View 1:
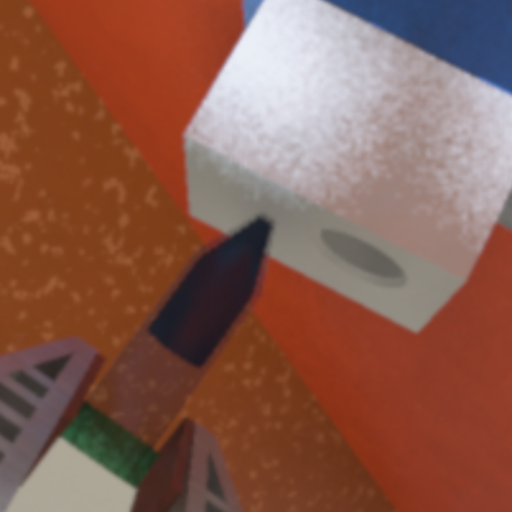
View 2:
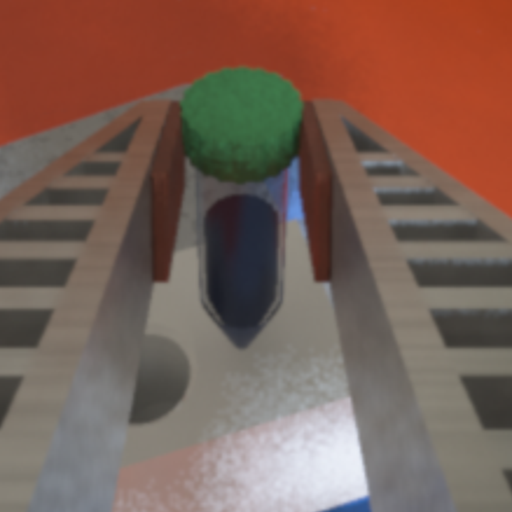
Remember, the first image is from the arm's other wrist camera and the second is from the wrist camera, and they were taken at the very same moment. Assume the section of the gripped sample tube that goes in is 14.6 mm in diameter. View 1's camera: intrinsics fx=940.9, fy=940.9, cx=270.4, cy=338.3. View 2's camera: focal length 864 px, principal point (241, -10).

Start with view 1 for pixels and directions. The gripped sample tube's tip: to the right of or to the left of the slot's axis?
Left
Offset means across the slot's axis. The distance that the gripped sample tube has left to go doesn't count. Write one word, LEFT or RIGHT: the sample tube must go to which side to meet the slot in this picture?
RIGHT
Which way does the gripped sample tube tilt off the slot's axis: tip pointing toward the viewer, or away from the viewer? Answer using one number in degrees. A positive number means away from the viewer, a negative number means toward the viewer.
-1
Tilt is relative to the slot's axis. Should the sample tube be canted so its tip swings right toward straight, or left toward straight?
Left
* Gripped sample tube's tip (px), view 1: (267, 218)
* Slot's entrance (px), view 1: (358, 259)
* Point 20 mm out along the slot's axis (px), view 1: (310, 350)
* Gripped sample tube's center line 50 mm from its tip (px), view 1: (110, 436)
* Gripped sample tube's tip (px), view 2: (241, 340)
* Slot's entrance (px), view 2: (141, 373)
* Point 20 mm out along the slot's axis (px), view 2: (121, 303)
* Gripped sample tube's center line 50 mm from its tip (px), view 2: (241, 129)
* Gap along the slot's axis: 1 mm
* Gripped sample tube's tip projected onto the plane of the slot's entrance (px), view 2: (242, 344)
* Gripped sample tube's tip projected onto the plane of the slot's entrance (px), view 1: (270, 213)
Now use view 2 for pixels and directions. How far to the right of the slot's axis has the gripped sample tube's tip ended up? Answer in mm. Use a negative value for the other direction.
19
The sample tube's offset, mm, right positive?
19 mm
